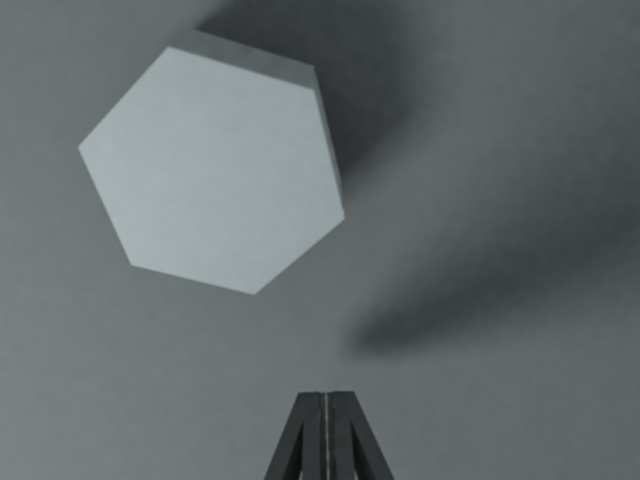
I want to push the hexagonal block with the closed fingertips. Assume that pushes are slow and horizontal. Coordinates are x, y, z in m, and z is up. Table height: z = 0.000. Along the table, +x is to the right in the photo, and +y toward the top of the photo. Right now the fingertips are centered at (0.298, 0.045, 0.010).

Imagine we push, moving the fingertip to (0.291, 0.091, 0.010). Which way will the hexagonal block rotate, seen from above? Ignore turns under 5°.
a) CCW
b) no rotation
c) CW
a

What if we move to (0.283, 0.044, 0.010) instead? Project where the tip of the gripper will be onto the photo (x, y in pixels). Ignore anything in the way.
(237, 410)
